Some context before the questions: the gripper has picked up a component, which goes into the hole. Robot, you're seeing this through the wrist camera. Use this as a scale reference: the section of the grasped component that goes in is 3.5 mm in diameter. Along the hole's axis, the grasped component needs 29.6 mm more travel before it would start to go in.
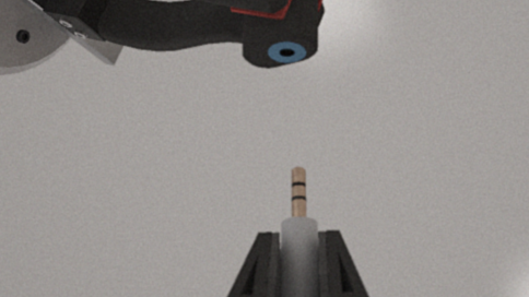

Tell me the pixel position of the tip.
[298, 168]
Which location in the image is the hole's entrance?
[287, 52]
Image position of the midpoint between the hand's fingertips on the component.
[300, 264]
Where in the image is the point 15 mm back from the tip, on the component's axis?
[299, 227]
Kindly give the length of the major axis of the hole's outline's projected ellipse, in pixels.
16 px
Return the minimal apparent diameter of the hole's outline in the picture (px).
9 px
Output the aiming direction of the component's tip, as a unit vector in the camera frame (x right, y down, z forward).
[-0.02, -0.86, 0.51]
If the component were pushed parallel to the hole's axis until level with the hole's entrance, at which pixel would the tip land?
[299, 63]
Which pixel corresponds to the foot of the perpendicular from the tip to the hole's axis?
[284, 160]
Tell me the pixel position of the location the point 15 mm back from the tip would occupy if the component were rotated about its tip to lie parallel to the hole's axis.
[297, 229]
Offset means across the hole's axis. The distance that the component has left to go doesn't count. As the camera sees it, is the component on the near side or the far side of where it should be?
the far side
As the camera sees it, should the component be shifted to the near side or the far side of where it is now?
the near side
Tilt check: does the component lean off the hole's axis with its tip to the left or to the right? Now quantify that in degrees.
Left, 1 degree
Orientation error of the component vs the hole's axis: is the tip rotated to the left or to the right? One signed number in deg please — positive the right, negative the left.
-1
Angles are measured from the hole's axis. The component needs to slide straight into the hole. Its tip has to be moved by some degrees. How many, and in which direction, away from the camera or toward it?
5 degrees, toward the camera.
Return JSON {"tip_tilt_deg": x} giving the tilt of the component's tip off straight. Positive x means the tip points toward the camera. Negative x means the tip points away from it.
{"tip_tilt_deg": -5}
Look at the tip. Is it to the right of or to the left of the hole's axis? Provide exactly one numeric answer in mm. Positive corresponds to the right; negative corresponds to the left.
+3.2
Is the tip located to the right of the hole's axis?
Yes
